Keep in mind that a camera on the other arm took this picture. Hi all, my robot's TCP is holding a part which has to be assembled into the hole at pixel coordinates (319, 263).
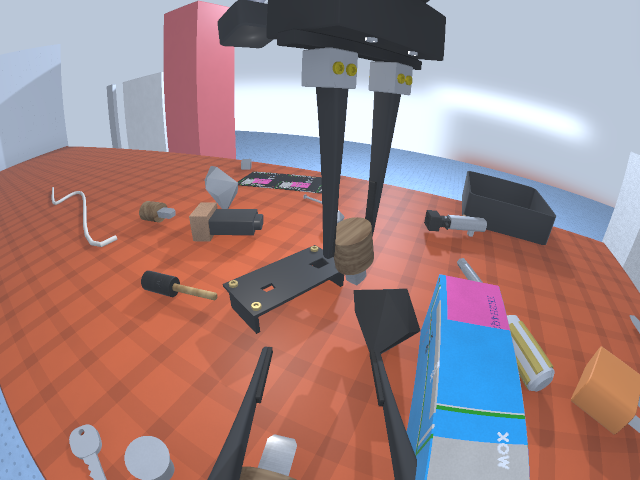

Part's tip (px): [357, 280]
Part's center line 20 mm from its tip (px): [354, 259]
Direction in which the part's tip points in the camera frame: [0.18, 0.74, 0.64]
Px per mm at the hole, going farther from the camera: 0.8
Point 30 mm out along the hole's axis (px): [321, 226]
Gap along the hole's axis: 2 mm
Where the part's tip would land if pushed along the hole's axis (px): [357, 283]
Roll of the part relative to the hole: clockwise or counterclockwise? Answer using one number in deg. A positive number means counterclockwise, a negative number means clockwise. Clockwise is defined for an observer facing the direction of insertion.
-3
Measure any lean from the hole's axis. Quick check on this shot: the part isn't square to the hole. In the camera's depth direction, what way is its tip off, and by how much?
Away from the camera, 13°
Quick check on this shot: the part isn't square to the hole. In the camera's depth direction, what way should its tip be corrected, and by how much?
Toward the camera, 13°
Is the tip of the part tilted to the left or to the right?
The tip is tilted to the right.
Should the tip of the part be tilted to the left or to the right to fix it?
The tip should be tilted to the left.
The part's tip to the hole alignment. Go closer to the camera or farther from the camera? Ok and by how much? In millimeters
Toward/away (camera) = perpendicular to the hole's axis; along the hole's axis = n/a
20 mm farther
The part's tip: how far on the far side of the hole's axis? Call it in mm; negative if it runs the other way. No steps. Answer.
-20
